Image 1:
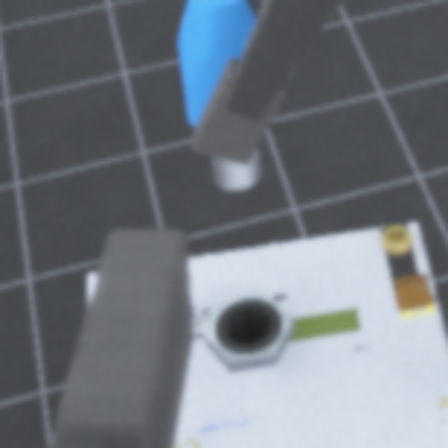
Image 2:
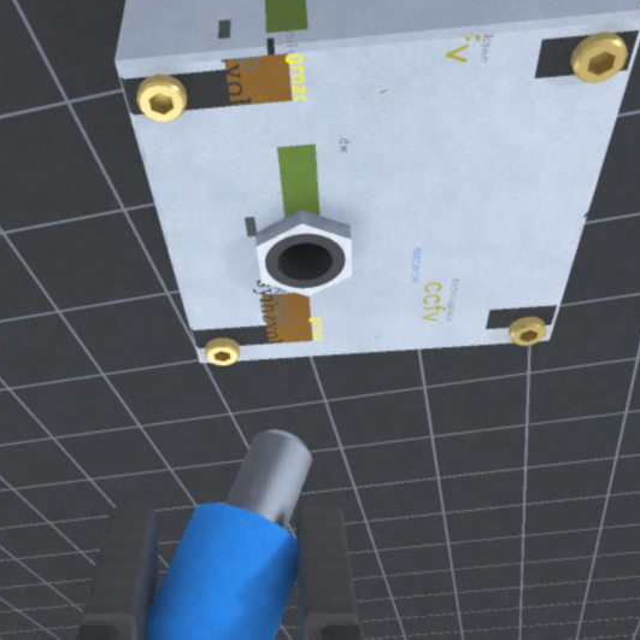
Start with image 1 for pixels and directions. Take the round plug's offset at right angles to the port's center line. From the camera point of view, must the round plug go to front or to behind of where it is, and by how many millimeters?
To front, 4 mm
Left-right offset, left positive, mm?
-2 mm
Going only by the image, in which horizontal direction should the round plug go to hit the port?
Leftward
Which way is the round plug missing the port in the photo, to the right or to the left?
It's missing it to the right.
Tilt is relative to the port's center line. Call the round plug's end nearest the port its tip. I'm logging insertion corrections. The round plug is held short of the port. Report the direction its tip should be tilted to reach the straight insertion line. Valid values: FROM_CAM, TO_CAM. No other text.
FROM_CAM
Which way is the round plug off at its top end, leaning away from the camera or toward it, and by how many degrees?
Away from the camera, 21°
